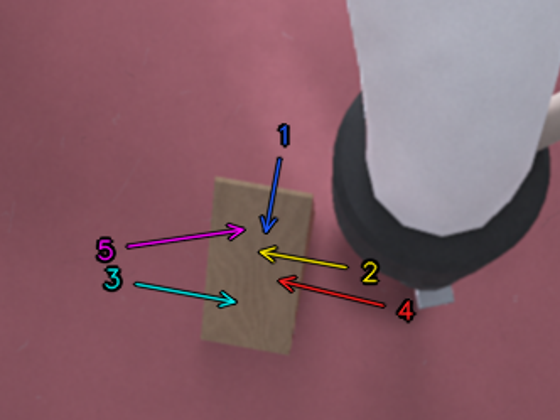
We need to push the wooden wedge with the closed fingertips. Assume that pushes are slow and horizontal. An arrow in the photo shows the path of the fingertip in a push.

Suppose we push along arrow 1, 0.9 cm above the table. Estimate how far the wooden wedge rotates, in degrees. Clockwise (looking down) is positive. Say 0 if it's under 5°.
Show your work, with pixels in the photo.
The push goes from (279, 158) to (266, 231).
In the photo, it goes mostly down.
The center of mass is at (259, 251).
The push's line passes through the center of mass.
Pushing down, through the center of mass, slides it with almost no turn.
Answer: 0
